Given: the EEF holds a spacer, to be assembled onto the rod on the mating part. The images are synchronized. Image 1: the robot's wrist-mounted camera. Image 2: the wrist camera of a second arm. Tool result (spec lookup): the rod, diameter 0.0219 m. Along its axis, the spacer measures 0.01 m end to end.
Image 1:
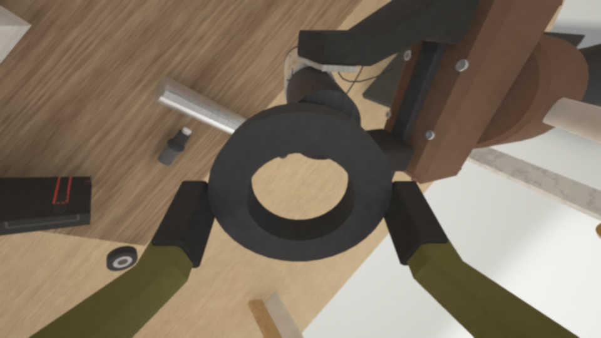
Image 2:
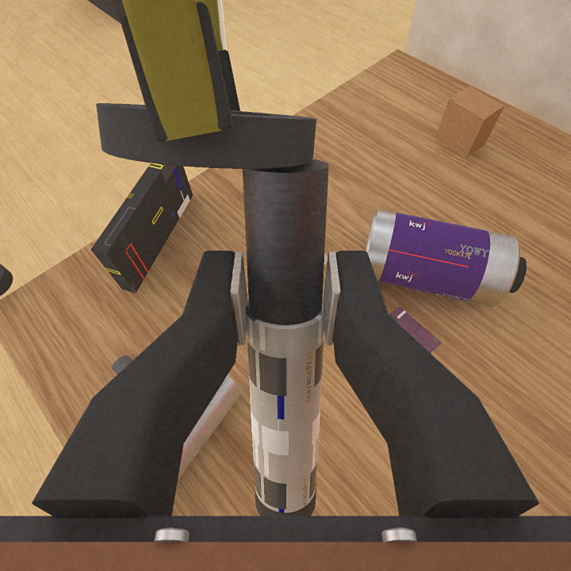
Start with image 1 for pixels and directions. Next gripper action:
Tilt the spacer's tail end 4° away from the viewer, pivoting on its leading end. Shift the spacer 10.7 mm to the right and 16.9 mm toward the viewer. Then push it straight on.
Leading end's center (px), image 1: (300, 183)
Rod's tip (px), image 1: (324, 128)
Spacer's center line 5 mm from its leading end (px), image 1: (300, 192)
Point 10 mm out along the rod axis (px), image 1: (329, 143)
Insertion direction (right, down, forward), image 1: [-0.06, -0.55, 0.83]
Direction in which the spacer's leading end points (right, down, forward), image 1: [-0.03, -0.49, 0.87]
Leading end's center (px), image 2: (212, 152)
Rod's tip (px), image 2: (285, 164)
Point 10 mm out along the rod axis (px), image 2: (285, 121)
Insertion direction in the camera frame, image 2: [0.00, 0.89, 0.45]
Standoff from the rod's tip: 2.1 mm
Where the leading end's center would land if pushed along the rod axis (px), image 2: (213, 160)
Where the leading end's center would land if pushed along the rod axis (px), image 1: (299, 179)

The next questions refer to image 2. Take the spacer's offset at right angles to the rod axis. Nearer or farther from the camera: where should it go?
nearer

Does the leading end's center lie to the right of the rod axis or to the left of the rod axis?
Left

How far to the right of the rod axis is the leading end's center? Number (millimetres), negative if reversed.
-18.6
